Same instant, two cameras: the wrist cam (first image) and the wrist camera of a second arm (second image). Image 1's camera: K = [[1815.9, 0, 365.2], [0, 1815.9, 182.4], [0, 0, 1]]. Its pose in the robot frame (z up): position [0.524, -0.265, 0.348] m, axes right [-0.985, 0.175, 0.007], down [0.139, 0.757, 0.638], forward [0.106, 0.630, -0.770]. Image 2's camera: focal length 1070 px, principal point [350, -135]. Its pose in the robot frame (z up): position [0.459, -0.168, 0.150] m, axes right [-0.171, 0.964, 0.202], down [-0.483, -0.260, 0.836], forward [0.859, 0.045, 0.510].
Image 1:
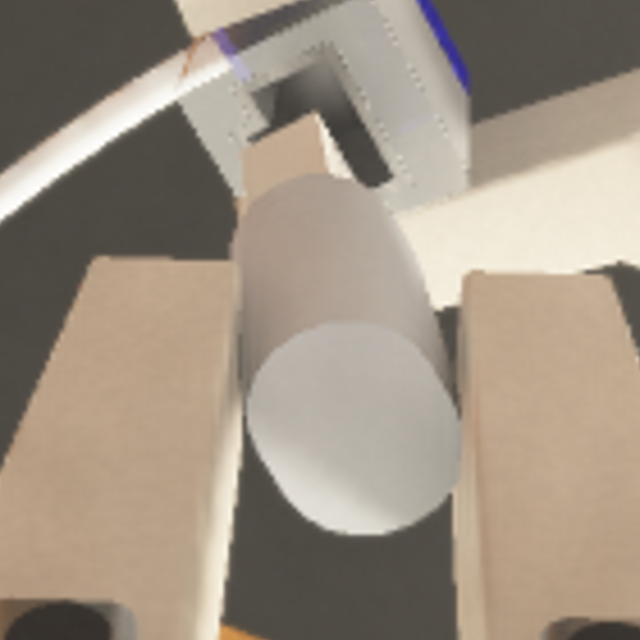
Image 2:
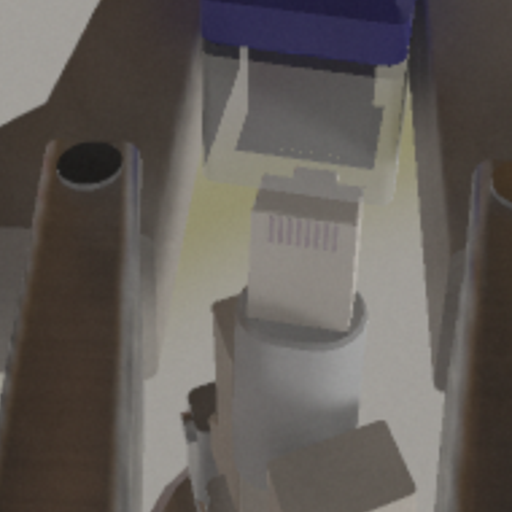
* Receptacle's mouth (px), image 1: [323, 136]
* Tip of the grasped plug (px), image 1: [313, 191]
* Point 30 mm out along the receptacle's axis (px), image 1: [290, 316]
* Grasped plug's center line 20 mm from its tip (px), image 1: [333, 300]
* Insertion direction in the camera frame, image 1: [0.05, -0.43, 0.90]
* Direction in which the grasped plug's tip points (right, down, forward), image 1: [-0.09, -0.36, 0.93]
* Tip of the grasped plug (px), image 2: [309, 197]
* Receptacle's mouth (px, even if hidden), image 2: [311, 127]
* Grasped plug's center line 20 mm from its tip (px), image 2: [299, 339]
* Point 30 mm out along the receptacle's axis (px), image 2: [303, 314]
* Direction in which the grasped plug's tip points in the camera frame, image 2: [0.07, -0.93, -0.35]
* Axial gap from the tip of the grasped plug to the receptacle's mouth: 10.3 mm
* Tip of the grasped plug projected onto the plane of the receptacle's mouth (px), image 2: [312, 127]
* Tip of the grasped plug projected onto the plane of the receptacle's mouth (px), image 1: [323, 136]
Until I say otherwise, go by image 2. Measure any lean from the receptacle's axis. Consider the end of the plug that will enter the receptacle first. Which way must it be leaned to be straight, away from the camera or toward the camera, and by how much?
Toward the camera, 9°
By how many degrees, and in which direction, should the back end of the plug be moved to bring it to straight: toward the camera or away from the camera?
9°, away from the camera
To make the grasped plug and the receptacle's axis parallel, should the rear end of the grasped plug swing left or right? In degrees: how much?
1 degree right
